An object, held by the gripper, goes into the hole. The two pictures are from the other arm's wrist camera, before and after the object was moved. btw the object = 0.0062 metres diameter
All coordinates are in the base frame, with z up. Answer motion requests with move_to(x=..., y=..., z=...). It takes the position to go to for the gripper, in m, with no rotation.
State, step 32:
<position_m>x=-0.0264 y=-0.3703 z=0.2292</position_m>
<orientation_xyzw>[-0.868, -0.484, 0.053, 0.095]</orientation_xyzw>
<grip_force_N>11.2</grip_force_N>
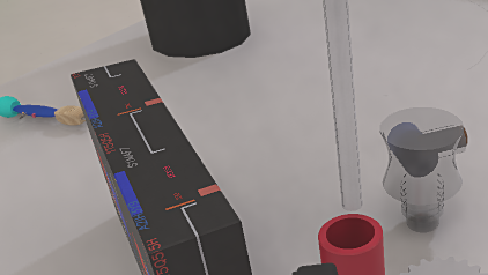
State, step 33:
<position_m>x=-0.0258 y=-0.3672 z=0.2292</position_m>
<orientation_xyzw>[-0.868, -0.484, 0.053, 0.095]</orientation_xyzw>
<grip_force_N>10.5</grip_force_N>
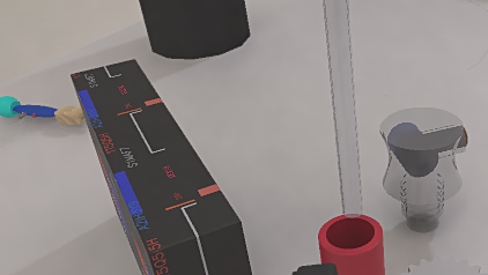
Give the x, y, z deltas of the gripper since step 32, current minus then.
x=0.0006 y=0.0031 z=0.0000

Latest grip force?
10.5 N
